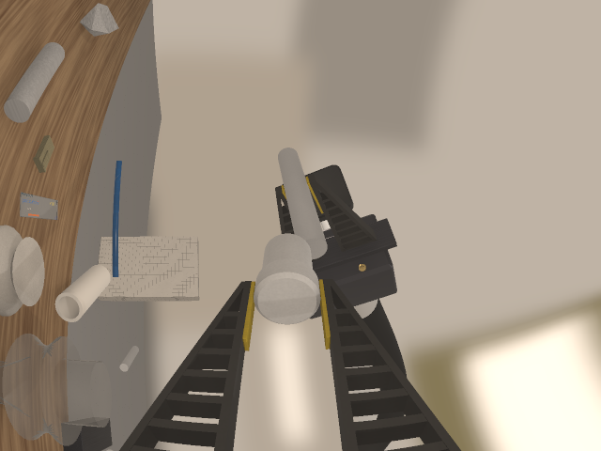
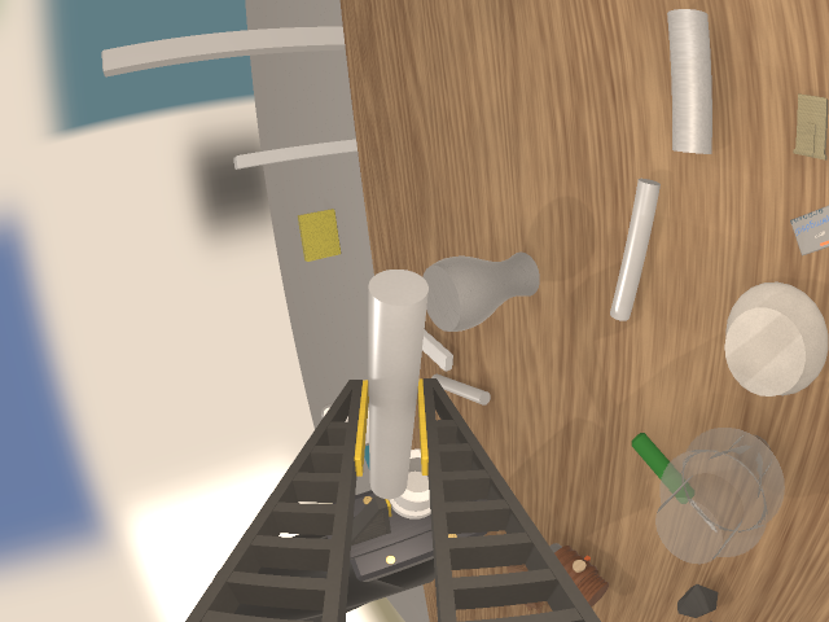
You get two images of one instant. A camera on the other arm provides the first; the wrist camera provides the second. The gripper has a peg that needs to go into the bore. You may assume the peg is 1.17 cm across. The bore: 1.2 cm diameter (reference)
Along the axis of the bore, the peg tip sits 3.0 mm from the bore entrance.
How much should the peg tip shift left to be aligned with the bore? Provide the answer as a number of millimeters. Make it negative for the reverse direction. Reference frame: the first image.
10.0
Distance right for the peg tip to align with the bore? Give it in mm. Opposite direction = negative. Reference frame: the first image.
-10.0
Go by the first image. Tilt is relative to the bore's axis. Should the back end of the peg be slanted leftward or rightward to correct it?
It should be slanted rightward.
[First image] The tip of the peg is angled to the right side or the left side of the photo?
It is angled to the right side.
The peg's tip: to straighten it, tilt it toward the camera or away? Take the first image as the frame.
Toward, by 15°.
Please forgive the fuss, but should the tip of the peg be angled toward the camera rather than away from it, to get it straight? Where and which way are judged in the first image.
Yes
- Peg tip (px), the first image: (313, 249)
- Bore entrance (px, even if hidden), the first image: (287, 253)
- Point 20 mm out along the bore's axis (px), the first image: (288, 230)
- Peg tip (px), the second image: (388, 483)
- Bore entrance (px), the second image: (417, 474)
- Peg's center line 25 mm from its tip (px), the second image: (390, 439)
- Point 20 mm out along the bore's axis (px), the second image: (420, 458)
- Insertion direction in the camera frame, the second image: [-0.04, 0.56, 0.83]
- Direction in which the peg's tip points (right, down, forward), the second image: [-0.07, 0.76, 0.64]
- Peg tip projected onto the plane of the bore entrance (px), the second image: (388, 485)
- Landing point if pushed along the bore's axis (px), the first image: (313, 253)
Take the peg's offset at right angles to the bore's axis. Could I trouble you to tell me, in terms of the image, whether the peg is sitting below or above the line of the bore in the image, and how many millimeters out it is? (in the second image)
Below, 3.6 mm
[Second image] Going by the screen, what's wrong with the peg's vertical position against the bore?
It's low
